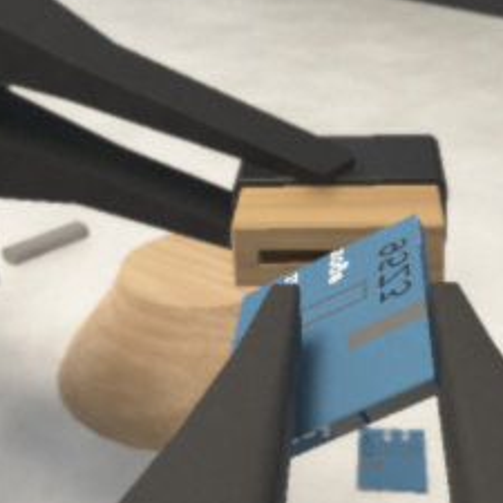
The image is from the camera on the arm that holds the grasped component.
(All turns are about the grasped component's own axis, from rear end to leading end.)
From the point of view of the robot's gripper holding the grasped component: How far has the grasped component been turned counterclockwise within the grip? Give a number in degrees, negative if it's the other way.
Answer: +28
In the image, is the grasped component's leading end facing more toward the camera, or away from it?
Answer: Away
